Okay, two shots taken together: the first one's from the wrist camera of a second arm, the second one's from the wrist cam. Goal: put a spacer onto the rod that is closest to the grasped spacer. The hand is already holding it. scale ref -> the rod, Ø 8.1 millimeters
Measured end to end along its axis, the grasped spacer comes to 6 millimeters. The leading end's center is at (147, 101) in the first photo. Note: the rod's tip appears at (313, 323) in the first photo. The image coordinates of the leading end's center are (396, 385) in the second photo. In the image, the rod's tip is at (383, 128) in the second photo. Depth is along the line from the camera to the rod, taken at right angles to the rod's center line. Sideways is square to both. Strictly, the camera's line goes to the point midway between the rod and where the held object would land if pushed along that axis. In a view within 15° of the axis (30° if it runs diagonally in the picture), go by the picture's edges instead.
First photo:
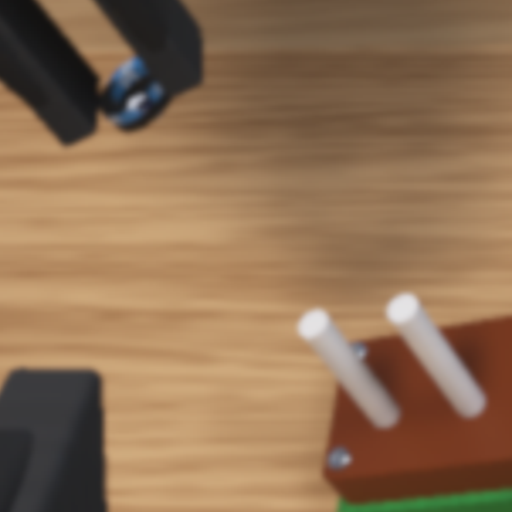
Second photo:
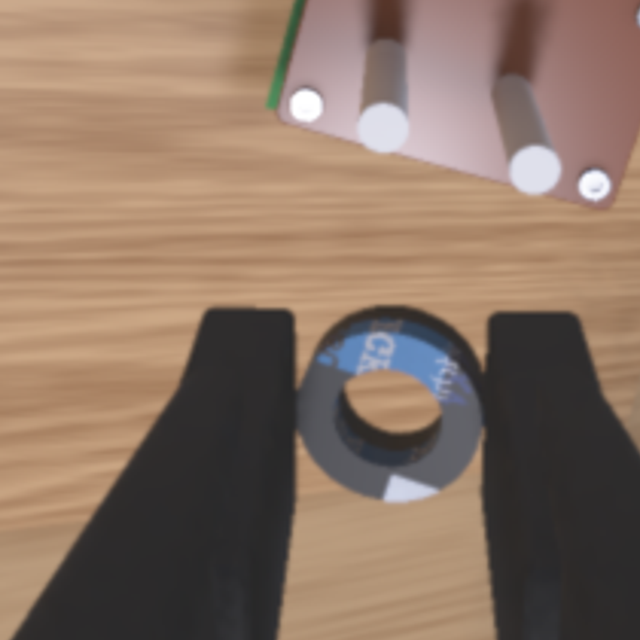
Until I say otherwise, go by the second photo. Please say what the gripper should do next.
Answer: Tilt the spacer's back end 8° right, pivoting on its leading end. Move the spacer 2.3 mm left. Then push it straight on.
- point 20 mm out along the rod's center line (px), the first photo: (276, 277)
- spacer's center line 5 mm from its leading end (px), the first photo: (133, 87)
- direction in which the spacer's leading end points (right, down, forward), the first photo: [0.56, 0.59, 0.58]
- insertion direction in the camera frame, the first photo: [0.45, 0.65, 0.61]
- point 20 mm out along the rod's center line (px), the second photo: (381, 169)
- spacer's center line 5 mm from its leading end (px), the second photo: (389, 411)
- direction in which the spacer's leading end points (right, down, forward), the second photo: [0.14, -0.28, 0.95]
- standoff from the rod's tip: 83.5 mm
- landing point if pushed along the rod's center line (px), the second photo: (397, 128)
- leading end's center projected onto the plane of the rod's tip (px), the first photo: (321, 320)
